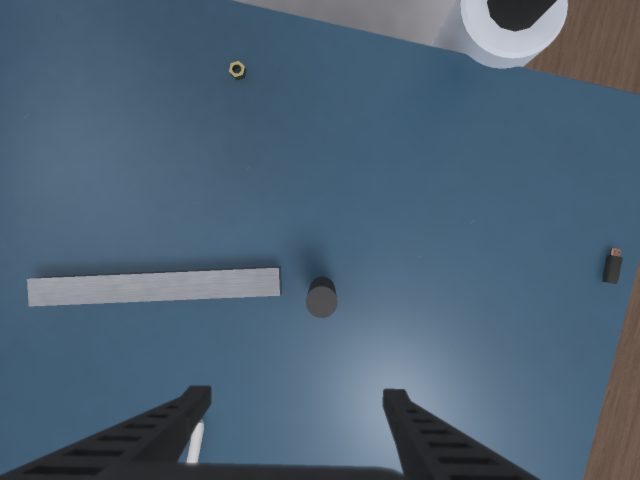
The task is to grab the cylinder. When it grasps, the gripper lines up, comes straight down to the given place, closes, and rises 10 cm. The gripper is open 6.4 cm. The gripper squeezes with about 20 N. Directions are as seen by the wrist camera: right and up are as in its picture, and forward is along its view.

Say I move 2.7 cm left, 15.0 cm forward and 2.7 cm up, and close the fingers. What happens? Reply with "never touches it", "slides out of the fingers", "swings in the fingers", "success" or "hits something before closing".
hits something before closing
